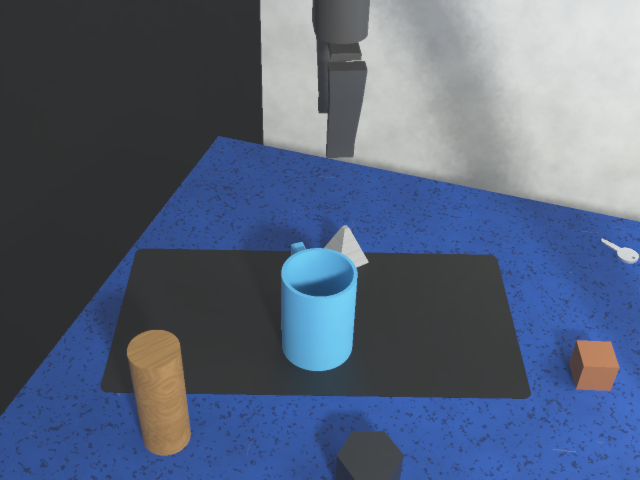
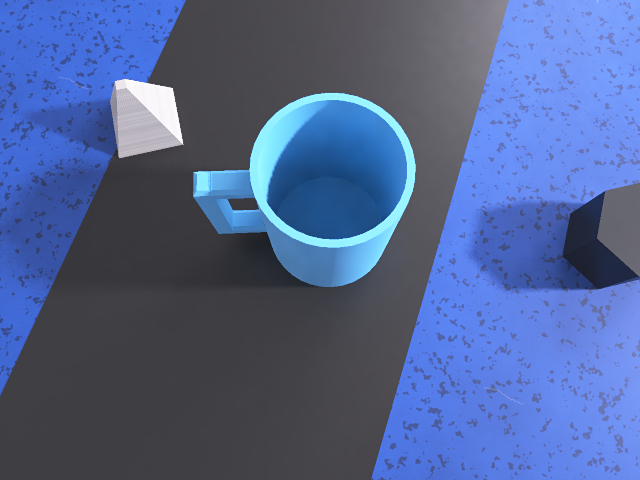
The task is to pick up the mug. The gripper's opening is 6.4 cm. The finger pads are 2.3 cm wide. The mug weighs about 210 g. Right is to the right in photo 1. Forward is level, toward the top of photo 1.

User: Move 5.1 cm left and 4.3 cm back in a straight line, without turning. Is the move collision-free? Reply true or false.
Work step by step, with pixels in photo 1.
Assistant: Path of the gripper's tip: (335, 132) to (273, 159)
Height above the table: 23.7 cm to 23.7 cm
Nothing is in the way.
Answer: true
